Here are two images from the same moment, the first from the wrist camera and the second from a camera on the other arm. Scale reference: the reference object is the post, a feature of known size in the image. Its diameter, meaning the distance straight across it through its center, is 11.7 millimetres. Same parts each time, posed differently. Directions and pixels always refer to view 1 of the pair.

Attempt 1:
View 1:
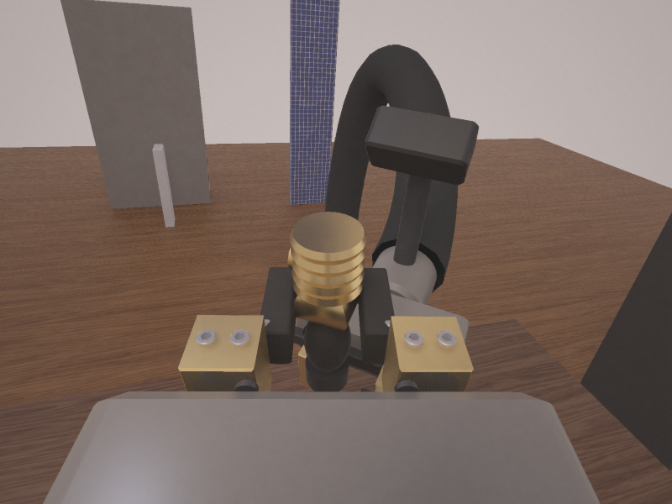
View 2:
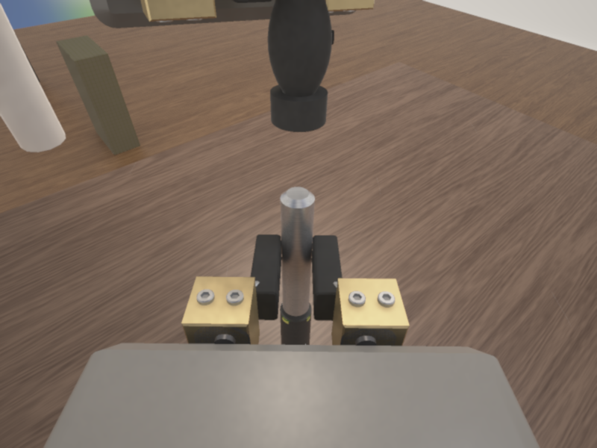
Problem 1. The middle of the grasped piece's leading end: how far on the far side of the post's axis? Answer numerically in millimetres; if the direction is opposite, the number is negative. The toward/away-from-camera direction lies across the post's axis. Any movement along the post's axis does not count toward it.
0

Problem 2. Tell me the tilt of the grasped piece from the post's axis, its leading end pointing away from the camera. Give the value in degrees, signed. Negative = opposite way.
0

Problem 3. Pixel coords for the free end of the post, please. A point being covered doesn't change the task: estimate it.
[326, 412]

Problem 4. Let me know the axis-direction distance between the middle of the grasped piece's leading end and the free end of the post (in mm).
25

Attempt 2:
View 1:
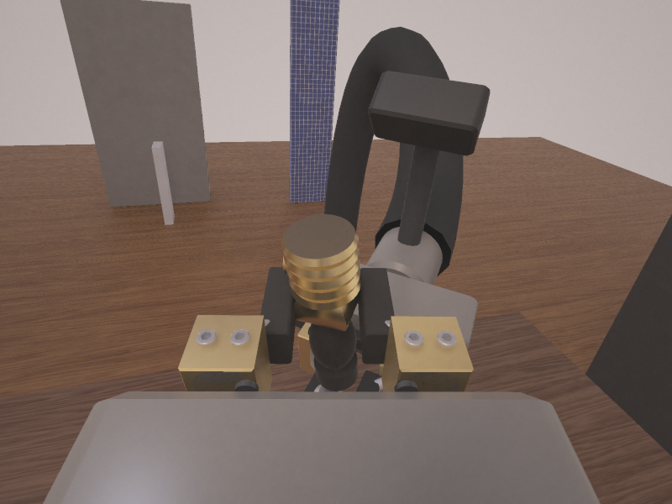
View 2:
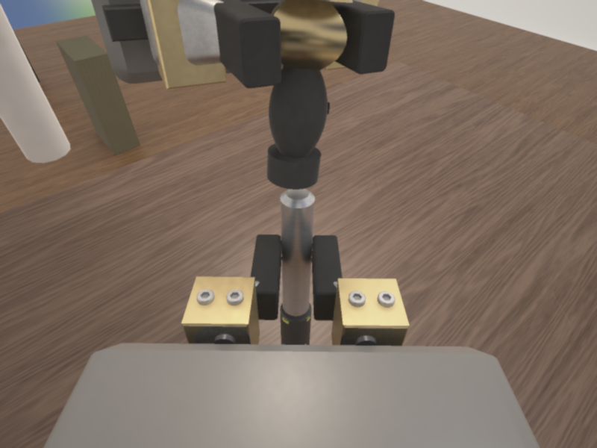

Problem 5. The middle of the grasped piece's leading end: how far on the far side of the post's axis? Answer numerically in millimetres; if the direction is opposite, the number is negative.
3

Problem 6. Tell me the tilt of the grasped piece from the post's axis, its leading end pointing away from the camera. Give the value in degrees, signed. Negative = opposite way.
3

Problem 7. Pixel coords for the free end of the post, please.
[328, 392]

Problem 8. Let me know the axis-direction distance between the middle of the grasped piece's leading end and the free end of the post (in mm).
9
